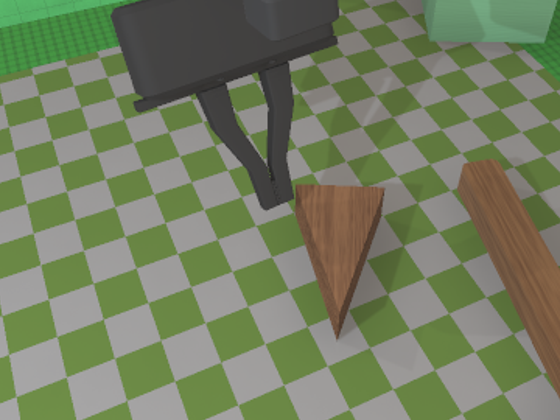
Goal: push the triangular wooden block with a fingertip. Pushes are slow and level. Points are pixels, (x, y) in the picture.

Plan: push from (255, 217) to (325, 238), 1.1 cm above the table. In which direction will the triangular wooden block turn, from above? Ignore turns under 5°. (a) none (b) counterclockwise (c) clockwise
c
